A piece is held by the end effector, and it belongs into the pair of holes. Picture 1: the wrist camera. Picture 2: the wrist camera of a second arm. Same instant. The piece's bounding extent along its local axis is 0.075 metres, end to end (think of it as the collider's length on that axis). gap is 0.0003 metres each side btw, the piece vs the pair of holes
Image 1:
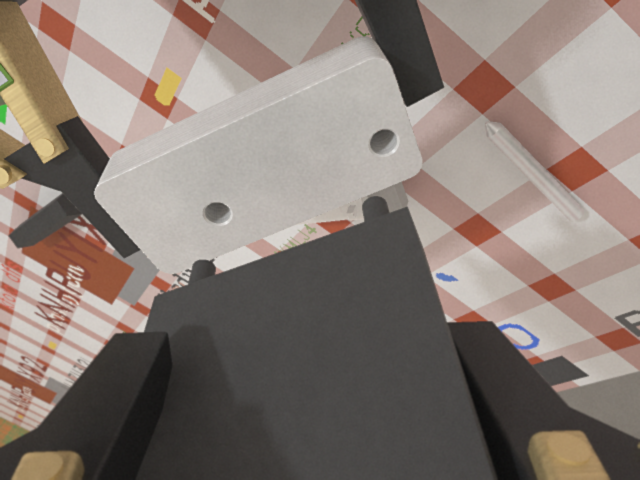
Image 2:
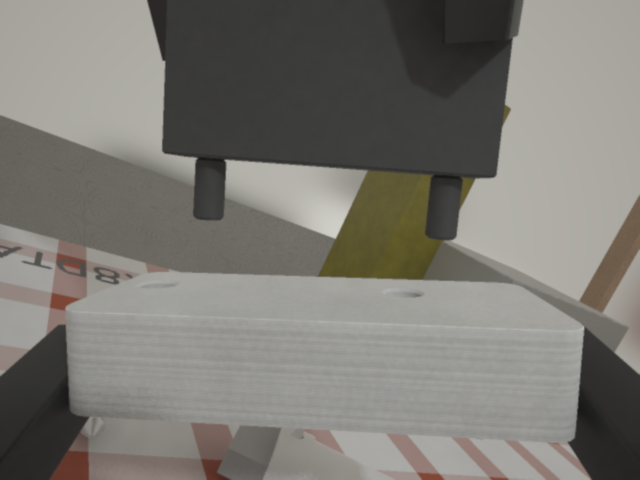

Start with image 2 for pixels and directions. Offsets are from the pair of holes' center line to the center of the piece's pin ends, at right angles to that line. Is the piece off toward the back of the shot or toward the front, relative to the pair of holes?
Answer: Toward the back
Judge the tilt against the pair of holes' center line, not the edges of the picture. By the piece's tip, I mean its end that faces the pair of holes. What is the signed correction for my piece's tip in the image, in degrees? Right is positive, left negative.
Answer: 3°
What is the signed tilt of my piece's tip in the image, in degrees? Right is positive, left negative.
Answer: -3°
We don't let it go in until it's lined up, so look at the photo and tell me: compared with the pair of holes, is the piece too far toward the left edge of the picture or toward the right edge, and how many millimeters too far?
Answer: Toward the right edge, 8.1 mm
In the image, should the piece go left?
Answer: Yes
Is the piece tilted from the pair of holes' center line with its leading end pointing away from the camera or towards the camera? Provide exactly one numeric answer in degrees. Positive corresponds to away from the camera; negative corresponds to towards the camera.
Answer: 0
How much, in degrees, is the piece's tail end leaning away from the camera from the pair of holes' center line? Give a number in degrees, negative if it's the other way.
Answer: 0
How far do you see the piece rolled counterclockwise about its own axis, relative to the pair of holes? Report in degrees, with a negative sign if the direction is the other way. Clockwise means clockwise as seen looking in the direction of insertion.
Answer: 0
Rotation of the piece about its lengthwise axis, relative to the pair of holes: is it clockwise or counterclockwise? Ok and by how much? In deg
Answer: 0°
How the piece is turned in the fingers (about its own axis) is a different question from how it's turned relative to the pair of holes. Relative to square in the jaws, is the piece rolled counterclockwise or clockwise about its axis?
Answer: Counterclockwise
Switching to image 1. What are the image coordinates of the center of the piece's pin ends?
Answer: (285, 237)
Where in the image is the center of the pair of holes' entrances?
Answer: (298, 179)
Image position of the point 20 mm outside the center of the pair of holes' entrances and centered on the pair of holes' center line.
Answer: (303, 228)
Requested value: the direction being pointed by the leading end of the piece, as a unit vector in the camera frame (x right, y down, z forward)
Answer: [-0.04, -0.64, 0.77]
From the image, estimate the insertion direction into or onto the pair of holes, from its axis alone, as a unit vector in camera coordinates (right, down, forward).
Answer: [-0.10, -0.62, 0.78]
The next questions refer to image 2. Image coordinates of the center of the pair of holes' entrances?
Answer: (278, 288)
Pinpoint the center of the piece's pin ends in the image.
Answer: (322, 228)
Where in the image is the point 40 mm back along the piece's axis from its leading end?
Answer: (338, 12)
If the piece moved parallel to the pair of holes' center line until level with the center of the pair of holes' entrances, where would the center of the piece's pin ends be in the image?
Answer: (321, 281)
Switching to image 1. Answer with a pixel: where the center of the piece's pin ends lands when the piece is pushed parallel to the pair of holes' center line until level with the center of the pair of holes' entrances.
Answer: (284, 212)
